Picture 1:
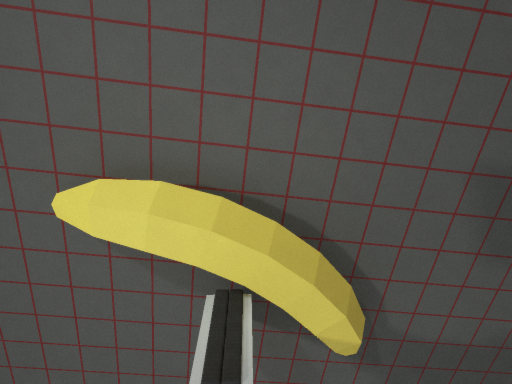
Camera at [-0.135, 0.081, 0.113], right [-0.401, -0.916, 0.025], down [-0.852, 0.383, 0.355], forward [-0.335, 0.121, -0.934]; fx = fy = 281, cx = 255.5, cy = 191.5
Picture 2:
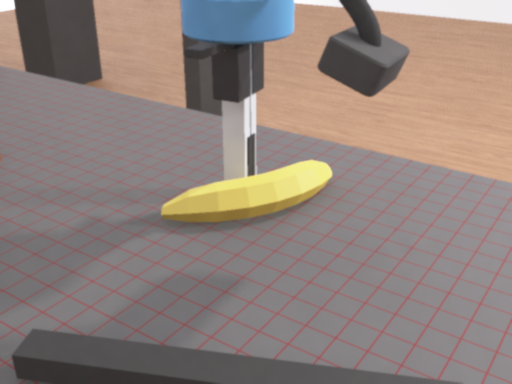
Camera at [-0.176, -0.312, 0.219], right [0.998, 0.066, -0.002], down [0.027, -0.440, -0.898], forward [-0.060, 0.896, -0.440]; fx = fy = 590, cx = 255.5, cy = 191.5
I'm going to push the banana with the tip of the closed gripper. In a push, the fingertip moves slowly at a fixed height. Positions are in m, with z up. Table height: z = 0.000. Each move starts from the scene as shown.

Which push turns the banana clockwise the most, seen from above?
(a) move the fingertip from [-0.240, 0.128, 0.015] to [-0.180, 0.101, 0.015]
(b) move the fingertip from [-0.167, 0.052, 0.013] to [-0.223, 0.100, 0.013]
(b)
